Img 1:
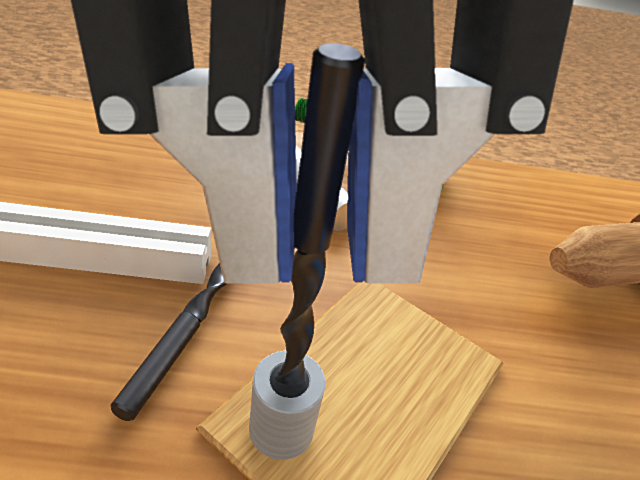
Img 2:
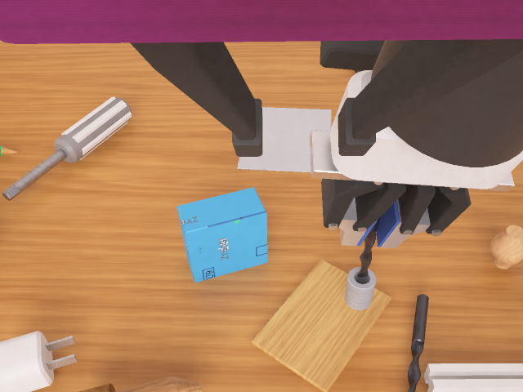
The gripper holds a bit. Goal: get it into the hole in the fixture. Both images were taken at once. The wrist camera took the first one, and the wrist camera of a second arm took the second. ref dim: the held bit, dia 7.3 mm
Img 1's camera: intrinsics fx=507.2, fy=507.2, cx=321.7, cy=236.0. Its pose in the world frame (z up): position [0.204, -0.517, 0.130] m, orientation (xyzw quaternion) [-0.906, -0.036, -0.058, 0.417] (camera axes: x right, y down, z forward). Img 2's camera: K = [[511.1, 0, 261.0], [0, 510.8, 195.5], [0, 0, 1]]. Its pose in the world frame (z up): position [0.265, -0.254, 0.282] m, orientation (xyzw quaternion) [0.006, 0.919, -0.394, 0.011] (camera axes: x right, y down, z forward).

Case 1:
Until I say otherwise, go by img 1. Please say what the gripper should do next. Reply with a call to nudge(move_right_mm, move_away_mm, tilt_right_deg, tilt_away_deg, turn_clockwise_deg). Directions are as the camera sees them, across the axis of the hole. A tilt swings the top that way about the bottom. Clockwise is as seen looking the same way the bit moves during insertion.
nudge(0.1, 0.7, 0, 0, 0)
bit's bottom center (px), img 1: x=289, y=378
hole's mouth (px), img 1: x=289, y=379
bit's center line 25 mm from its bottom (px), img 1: x=300, y=308
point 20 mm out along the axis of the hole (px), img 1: x=298, y=325
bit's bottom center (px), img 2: x=362, y=275
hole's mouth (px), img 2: x=362, y=277
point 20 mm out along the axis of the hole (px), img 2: x=365, y=256
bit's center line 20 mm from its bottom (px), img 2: x=366, y=254
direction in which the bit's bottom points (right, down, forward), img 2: [0.02, 0.72, 0.69]
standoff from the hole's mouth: 1.2 mm
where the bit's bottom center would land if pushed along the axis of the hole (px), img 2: x=362, y=276
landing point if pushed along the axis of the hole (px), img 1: x=289, y=381
